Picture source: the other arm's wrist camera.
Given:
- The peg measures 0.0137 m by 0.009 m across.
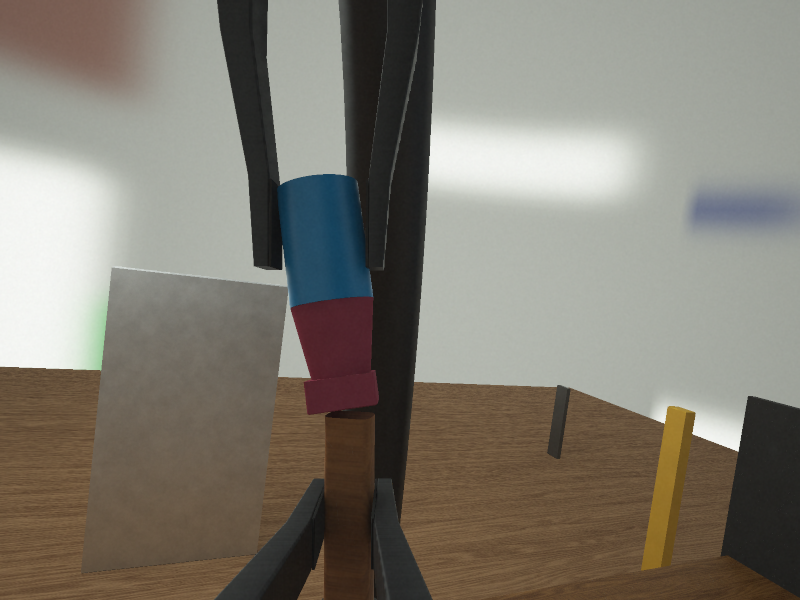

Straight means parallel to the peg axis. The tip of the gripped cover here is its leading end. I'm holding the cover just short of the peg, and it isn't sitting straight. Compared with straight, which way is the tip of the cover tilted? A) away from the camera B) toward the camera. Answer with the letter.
B
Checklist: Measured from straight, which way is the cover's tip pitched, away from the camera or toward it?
The tip is pitched 6.2° toward the camera.
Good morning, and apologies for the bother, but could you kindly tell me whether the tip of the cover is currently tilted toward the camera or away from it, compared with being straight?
Toward
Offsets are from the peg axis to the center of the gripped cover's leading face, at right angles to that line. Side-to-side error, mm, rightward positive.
-1.5 mm
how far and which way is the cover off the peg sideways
1.5 mm left
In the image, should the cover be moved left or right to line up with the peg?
Right
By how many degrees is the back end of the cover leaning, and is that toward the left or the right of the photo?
7.7°, toward the left.
